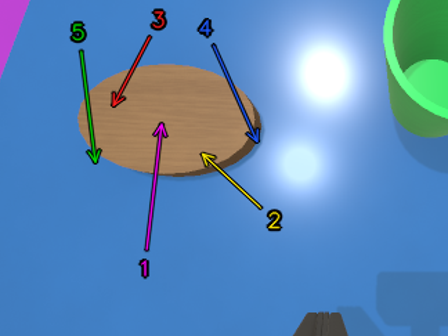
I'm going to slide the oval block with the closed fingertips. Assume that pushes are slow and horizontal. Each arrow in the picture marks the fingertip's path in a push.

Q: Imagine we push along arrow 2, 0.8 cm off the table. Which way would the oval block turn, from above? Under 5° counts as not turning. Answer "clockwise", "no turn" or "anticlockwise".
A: no turn
